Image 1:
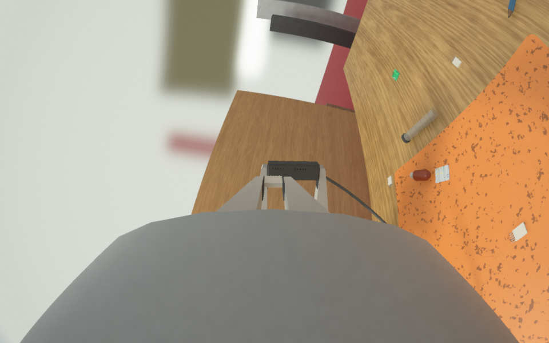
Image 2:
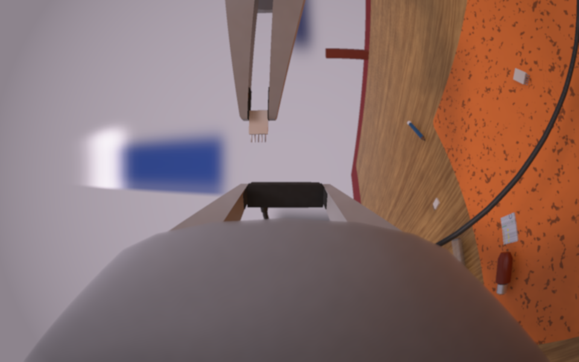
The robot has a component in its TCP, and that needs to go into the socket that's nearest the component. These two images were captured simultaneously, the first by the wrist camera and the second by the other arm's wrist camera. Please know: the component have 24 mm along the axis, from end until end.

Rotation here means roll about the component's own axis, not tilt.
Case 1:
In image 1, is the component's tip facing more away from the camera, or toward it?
away
